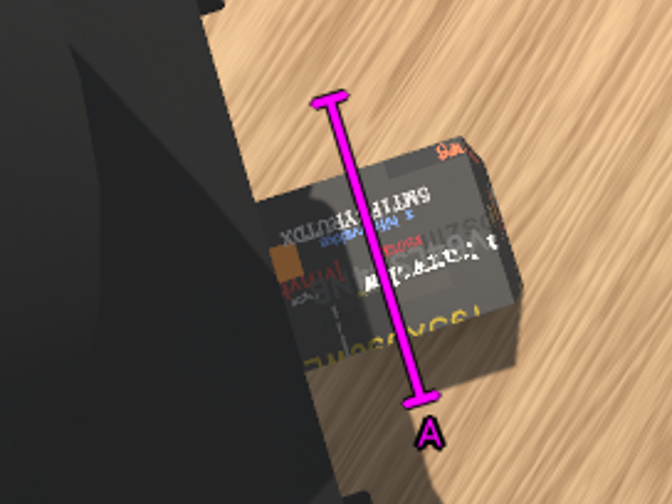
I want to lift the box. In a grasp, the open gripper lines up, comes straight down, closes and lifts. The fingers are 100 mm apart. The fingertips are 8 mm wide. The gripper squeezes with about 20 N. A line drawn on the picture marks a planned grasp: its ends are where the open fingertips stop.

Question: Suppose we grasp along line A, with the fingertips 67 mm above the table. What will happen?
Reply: It's held firmly, and lifts cleanly.
